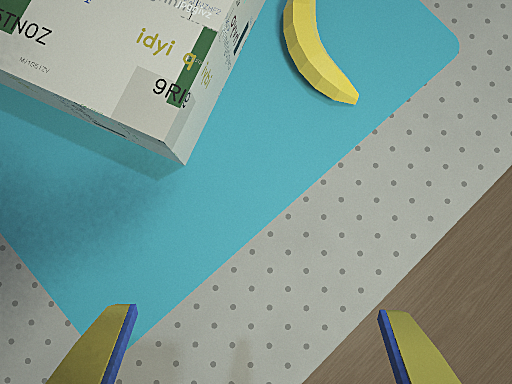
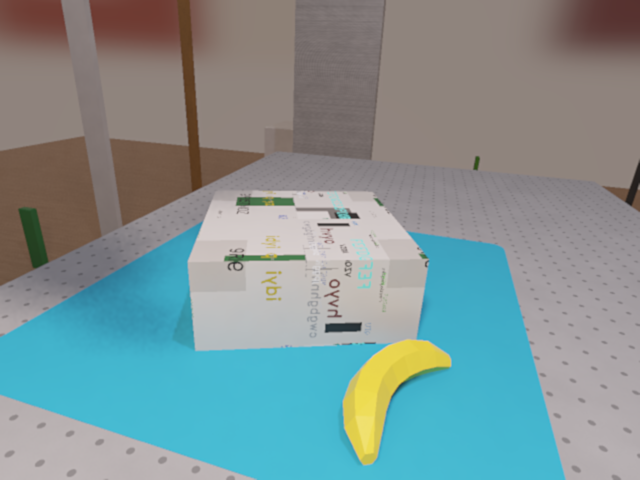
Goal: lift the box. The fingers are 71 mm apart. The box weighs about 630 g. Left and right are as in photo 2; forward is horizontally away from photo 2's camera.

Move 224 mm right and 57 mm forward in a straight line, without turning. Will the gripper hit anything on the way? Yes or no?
No
